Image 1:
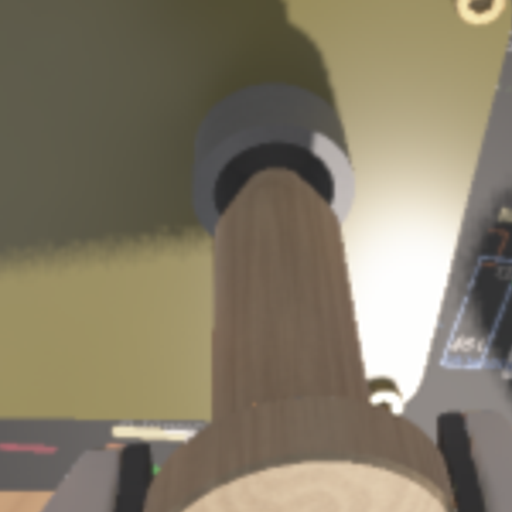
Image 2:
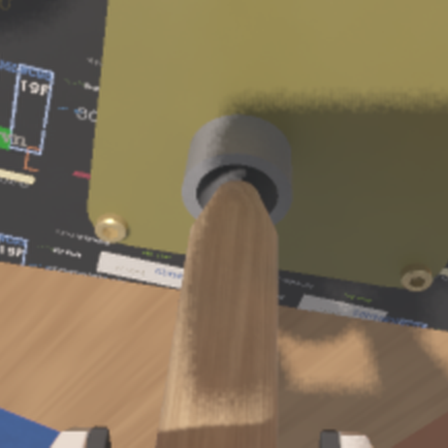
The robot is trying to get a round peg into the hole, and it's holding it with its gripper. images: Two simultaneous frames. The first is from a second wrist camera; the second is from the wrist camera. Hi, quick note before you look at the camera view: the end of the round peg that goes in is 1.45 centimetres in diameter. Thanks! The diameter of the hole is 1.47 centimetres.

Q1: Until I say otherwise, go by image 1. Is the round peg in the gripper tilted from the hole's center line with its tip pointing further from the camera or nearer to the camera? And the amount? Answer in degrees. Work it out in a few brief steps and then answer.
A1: If it were straight, the round peg would be seen about 36° from end-on
It's seen about 36° from end-on
Its rear end leans 36 - 36 = 0°
So: 0 degrees
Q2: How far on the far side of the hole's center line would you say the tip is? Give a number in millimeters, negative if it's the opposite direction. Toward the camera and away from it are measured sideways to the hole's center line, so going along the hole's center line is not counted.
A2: 0.0
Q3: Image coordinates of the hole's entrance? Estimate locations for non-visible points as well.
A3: (274, 193)
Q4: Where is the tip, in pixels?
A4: (274, 194)
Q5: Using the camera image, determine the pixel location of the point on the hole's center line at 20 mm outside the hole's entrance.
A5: (283, 307)
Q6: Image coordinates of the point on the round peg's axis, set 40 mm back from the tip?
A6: (297, 473)
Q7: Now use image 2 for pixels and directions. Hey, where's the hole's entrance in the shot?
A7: (237, 195)
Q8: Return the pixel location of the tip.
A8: (237, 196)
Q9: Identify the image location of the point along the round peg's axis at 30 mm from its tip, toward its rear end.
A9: (222, 380)
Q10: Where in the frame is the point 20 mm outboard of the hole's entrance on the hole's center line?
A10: (228, 304)
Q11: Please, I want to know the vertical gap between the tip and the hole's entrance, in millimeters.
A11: 0.1 mm
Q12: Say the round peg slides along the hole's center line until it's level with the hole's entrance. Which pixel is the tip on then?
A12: (237, 195)
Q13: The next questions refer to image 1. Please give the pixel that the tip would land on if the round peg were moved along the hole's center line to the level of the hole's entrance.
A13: (274, 193)
